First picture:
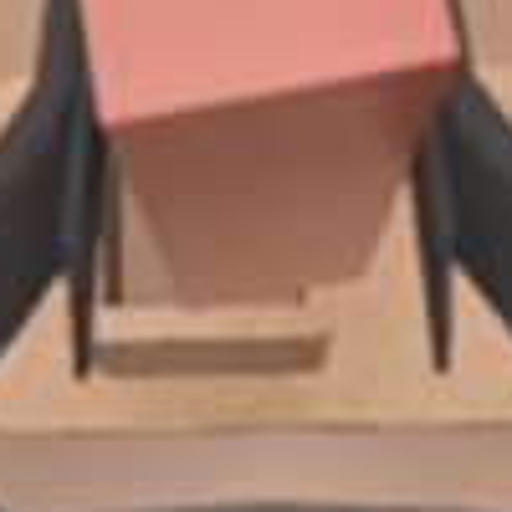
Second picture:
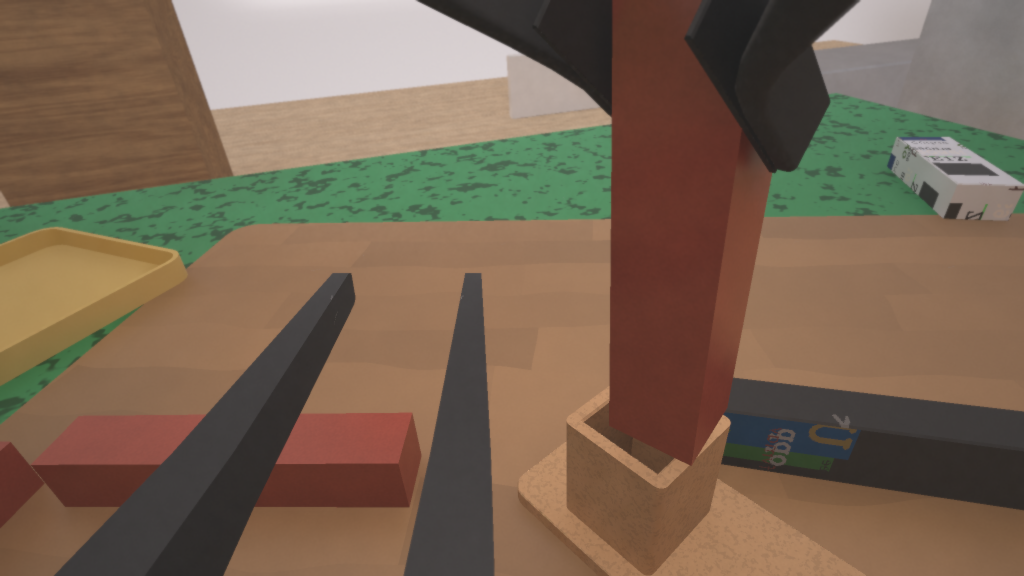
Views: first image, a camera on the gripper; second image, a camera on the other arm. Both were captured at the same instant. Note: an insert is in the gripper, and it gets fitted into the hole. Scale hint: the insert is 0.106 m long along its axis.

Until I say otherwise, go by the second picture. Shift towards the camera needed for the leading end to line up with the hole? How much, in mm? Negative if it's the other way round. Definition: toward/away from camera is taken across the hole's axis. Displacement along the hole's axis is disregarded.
-4.7

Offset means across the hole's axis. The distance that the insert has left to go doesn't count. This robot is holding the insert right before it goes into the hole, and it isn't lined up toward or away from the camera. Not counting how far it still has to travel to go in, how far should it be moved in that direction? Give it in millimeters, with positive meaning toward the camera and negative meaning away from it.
-4.7 mm

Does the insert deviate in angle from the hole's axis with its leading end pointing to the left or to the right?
right

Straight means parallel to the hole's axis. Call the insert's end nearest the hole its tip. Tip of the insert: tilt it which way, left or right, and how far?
2° to the left

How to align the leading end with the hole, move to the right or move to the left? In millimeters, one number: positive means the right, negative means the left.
-4.5

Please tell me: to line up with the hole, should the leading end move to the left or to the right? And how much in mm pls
4.5 mm left

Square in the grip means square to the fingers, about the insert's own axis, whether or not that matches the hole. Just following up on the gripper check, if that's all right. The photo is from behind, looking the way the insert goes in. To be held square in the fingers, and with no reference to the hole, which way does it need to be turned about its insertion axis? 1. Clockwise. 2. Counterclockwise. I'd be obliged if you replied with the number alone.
1

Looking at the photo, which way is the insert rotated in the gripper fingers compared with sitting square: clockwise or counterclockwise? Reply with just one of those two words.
counterclockwise

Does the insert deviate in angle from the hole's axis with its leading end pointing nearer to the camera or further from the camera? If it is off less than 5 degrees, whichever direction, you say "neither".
neither

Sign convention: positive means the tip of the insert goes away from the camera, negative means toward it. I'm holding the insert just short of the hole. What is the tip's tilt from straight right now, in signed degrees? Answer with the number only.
3

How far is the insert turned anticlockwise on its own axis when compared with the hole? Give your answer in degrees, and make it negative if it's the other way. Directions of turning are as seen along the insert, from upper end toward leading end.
9
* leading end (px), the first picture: (257, 205)
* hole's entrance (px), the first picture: (200, 204)
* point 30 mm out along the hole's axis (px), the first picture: (190, 139)
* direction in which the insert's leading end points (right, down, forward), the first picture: [0.04, 0.36, 0.93]
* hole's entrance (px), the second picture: (647, 420)
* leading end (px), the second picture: (668, 416)
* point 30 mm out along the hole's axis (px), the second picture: (659, 318)
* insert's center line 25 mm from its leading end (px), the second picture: (677, 328)
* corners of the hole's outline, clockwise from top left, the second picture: (583, 420), (638, 378), (712, 421), (658, 472)
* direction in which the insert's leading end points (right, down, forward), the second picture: [0.09, 0.81, 0.57]
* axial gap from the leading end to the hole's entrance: 7.1 mm
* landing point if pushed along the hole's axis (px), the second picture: (665, 438)
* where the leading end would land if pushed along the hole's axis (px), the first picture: (257, 218)

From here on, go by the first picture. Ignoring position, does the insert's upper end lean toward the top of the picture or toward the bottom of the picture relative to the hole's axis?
down

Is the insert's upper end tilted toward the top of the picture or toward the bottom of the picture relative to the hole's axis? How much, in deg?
3 degrees down

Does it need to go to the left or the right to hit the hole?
left

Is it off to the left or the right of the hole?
right
